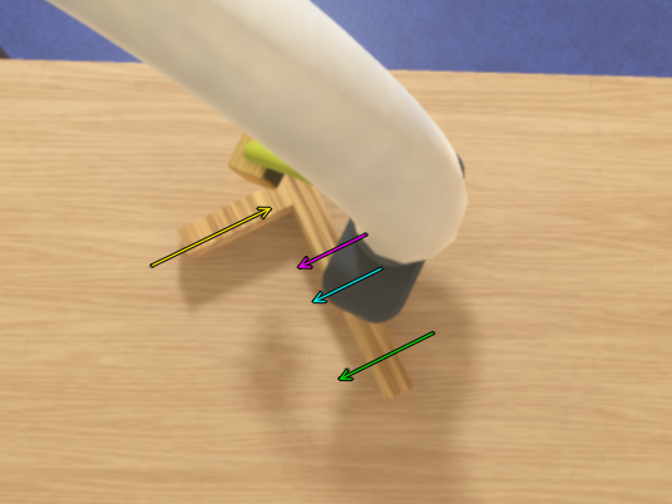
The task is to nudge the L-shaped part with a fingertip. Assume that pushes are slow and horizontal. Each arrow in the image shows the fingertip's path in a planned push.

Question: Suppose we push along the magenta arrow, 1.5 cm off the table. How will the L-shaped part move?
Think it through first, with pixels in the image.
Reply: The push goes from (365, 234) to (299, 266).
In the image, it goes mostly left.
The center of mass is at (309, 262).
The push's line passes through the center of mass.
Pushing left, through the center of mass, slides it with almost no turn.
Answer: It slides along with almost no turn.
